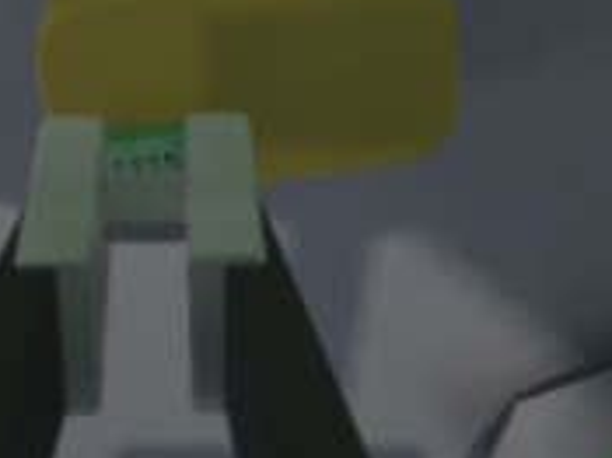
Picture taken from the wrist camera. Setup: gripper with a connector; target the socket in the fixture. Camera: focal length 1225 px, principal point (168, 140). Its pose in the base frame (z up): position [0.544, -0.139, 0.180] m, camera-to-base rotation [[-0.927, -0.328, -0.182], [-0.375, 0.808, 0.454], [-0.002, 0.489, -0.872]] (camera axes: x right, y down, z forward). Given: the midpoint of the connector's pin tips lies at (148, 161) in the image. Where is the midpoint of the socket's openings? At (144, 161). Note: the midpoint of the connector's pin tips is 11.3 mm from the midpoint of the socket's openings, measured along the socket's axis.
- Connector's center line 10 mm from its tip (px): (147, 197)
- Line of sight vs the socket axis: 30.3°
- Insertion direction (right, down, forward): [0.00, -0.49, 0.87]
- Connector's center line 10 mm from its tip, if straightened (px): (147, 196)
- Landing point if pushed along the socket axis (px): (149, 125)
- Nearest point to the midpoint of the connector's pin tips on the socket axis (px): (143, 198)
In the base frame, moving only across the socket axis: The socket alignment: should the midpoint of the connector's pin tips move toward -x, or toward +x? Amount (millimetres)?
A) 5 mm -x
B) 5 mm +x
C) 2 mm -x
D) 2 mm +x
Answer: C
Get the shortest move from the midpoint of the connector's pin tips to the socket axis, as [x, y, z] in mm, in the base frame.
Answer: [-1.7, 6.3, 0.0]
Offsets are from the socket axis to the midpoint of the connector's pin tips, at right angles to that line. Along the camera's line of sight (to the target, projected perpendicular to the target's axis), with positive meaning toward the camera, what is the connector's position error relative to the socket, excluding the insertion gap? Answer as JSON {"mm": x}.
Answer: {"mm": 7}
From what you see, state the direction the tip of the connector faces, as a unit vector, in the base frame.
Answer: [0.00, 0.00, -1.00]
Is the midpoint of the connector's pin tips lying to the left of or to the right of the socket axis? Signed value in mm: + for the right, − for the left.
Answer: 1
